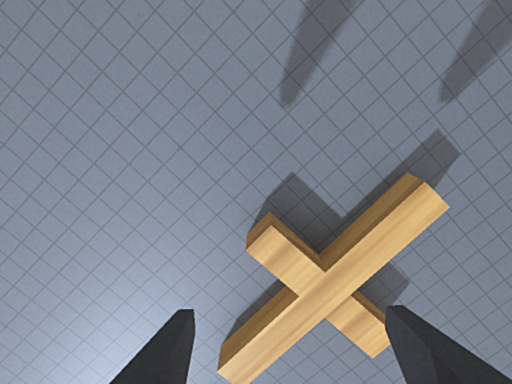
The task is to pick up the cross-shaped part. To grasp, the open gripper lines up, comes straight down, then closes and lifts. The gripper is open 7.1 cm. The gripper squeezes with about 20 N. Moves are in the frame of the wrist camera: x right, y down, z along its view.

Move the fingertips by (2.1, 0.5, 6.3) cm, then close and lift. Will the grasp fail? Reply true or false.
false
